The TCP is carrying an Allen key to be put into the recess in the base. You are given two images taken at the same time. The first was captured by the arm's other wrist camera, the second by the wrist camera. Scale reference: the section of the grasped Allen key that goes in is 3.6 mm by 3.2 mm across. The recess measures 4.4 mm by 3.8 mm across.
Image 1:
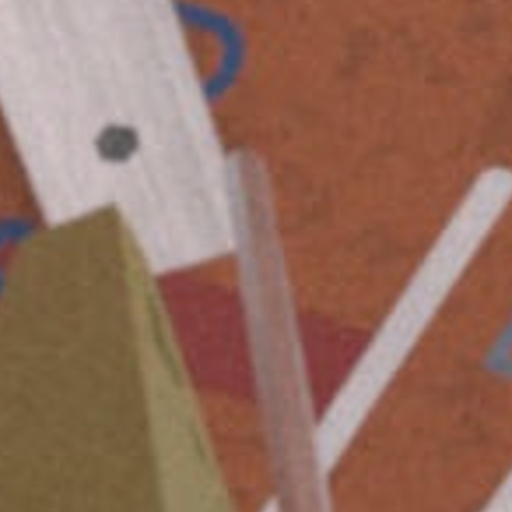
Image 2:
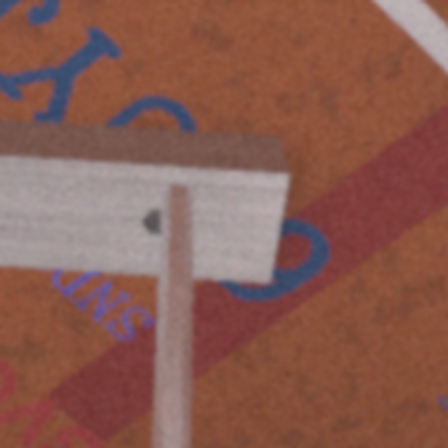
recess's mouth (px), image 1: [117, 143]
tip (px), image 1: [243, 165]
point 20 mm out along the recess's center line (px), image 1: [143, 278]
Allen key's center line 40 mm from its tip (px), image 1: [292, 447]
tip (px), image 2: [178, 194]
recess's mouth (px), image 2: [159, 222]
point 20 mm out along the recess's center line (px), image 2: [173, 323]
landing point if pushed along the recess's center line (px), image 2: [171, 154]
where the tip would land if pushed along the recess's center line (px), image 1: [228, 111]

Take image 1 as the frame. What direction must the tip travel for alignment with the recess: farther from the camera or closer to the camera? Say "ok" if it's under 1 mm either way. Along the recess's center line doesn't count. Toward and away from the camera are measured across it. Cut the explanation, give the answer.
ok

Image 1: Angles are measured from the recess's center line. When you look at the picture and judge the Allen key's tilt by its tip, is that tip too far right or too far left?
The tip is too far right.

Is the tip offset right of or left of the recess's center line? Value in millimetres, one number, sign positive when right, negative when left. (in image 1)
10.0

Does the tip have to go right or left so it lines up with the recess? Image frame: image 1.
left

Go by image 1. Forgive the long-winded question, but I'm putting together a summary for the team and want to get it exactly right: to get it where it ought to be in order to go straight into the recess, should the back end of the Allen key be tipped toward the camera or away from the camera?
Away

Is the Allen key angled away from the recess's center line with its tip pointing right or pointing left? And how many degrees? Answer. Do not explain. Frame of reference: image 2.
right, 6°

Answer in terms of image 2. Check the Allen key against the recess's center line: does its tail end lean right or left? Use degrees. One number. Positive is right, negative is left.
-6
